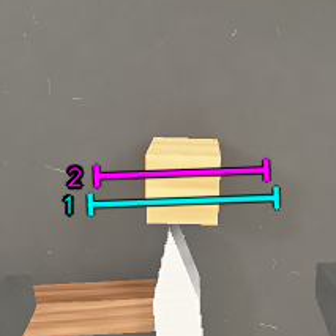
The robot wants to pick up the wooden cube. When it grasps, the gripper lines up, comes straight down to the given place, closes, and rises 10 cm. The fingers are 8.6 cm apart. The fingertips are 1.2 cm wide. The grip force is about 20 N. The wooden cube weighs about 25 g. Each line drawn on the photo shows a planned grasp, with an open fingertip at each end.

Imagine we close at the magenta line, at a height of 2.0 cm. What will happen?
It's held firmly, and lifts cleanly.
